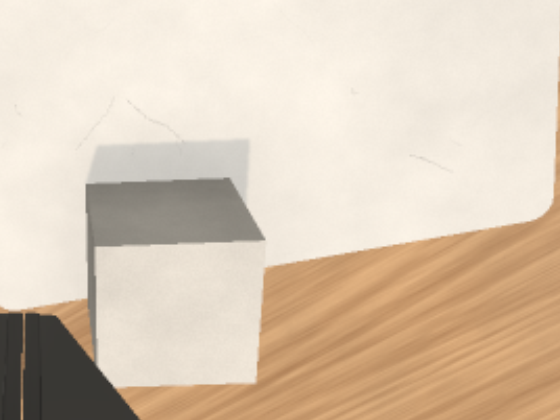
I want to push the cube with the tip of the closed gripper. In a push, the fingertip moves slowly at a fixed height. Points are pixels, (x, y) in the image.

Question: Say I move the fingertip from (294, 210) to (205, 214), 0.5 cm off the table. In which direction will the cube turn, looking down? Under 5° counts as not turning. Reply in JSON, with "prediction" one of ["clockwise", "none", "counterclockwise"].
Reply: {"prediction": "counterclockwise"}
